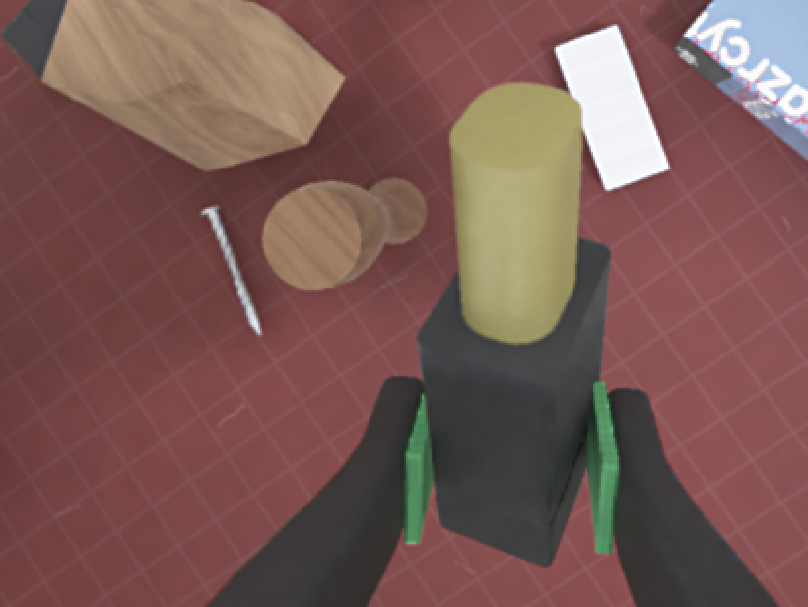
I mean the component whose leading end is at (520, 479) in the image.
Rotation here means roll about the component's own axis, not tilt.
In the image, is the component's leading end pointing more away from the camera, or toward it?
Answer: Away

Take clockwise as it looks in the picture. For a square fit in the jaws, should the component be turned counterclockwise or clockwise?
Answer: Counterclockwise

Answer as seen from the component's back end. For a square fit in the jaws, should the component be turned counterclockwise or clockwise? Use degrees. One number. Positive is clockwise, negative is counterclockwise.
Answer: -19

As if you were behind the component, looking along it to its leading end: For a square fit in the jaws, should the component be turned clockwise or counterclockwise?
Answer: Counterclockwise

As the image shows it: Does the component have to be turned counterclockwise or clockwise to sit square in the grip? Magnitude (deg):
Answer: Counterclockwise, 19°
